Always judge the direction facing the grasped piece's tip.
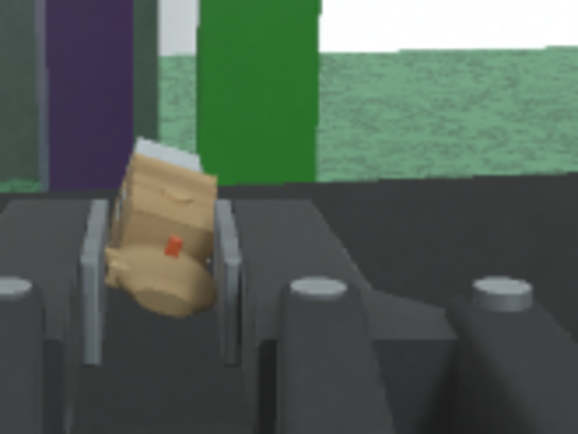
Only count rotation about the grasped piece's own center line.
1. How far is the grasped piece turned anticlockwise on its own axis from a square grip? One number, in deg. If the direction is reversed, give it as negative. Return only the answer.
18
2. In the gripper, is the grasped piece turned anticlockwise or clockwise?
anticlockwise
